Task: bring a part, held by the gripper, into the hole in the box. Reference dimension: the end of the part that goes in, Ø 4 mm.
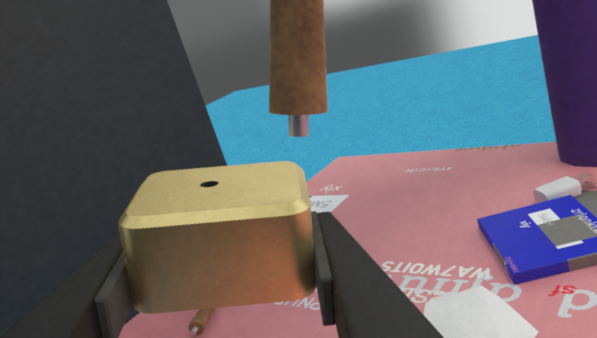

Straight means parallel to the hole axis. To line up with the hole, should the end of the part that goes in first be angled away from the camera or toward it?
away

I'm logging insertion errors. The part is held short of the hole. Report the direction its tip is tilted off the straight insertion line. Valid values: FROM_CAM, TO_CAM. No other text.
TO_CAM

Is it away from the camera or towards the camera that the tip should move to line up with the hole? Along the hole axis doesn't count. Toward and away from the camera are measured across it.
away

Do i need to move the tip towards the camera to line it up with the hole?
no

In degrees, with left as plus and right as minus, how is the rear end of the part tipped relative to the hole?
-4°

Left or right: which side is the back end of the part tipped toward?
Right

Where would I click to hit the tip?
(298, 135)

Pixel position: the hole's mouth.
(209, 184)

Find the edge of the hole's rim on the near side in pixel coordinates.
(208, 187)

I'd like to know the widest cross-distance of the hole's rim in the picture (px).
19

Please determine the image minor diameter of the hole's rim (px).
6

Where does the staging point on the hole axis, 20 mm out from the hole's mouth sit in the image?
(198, 97)

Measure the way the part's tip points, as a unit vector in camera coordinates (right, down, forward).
[0.01, 0.98, 0.21]

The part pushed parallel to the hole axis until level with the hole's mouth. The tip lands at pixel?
(303, 198)
